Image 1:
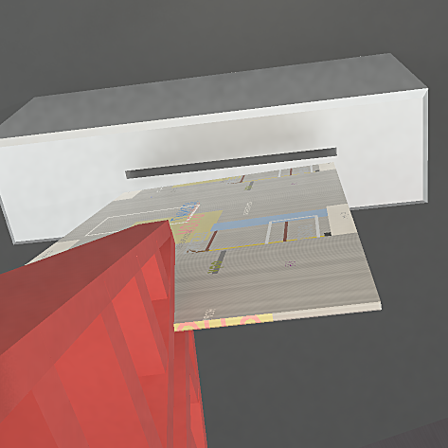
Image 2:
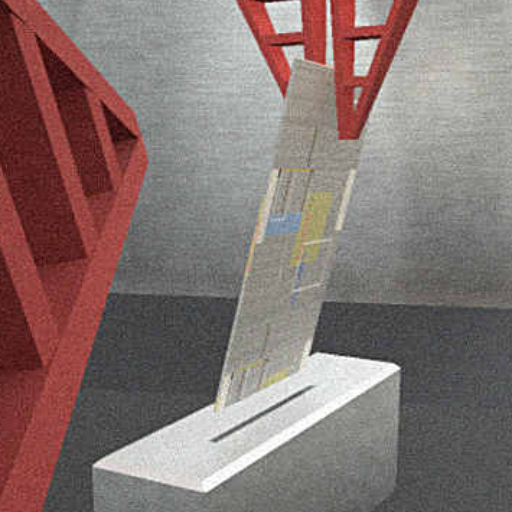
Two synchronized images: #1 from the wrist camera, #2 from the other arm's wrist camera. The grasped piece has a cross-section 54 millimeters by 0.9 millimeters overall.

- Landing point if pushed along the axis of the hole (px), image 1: (227, 170)
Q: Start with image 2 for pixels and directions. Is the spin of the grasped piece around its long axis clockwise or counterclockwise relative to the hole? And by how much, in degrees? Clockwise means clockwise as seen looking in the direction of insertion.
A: Counterclockwise, 3°
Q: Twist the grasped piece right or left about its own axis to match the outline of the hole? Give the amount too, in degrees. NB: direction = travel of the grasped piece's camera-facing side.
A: Left, 3°
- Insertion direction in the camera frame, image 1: [0.04, -0.41, 0.91]
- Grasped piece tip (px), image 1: (226, 179)
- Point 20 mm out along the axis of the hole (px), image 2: (267, 340)
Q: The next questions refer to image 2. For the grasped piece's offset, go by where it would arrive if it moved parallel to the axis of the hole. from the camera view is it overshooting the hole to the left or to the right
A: to the left
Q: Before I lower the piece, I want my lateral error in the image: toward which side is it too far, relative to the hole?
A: The left.
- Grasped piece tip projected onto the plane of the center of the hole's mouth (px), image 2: (263, 409)
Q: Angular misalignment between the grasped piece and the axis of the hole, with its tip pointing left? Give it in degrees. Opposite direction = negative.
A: 13
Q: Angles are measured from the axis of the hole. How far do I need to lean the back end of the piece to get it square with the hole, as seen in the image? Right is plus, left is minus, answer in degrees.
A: -13°
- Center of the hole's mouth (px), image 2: (267, 411)
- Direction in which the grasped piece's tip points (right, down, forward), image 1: [0.12, -0.20, 0.97]
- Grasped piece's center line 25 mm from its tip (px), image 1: (211, 202)
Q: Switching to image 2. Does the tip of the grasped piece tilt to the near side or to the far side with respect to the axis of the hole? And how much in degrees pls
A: Far side, 4°
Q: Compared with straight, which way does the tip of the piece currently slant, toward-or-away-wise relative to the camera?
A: Away from the camera
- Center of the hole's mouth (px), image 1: (229, 163)
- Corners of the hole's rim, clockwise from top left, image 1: (125, 170), (336, 147), (336, 155), (126, 179)
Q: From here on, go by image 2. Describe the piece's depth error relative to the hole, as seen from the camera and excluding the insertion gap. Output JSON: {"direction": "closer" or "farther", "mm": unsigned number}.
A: {"direction": "farther", "mm": 1.6}
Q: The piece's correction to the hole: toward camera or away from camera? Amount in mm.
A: Toward camera, 1.6 mm.
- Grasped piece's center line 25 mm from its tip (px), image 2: (284, 302)
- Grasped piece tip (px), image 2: (263, 388)
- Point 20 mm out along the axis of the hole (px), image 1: (226, 196)
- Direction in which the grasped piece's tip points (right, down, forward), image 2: [-0.24, 0.93, 0.28]
